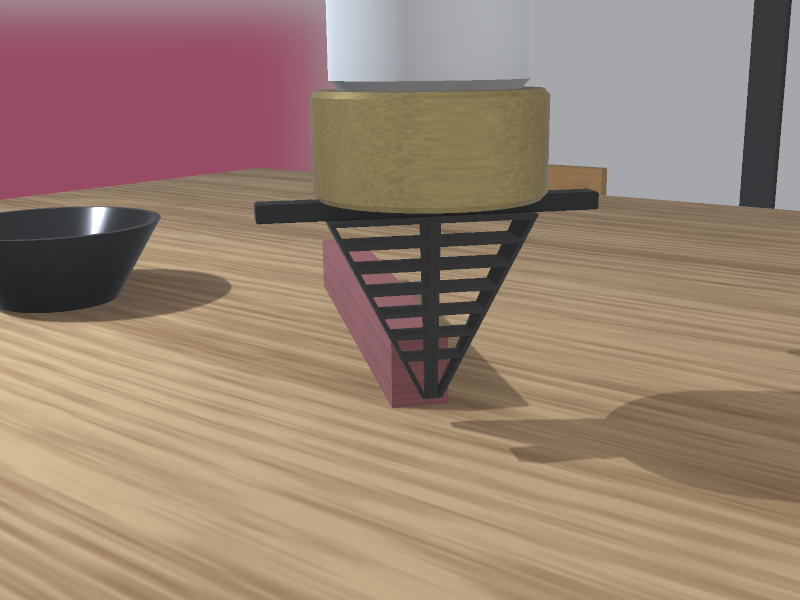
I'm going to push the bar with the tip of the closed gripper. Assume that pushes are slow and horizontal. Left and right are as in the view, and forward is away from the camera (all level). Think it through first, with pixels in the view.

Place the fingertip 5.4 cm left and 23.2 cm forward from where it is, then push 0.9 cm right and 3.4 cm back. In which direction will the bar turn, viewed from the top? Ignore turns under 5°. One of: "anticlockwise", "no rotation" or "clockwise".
Center of mass: (372, 304)
Path: (326, 262) to (337, 274)
The line of the push goes through the center of mass.
That leaves almost no lever to turn it.
Answer: no rotation
